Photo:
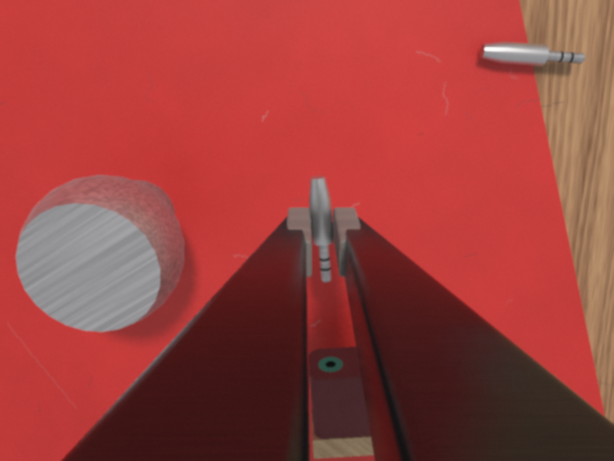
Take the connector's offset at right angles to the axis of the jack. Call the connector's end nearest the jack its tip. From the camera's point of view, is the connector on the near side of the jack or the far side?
The near side.

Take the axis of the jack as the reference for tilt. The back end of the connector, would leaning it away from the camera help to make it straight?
No

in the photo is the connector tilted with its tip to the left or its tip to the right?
right

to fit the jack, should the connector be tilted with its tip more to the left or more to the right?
left
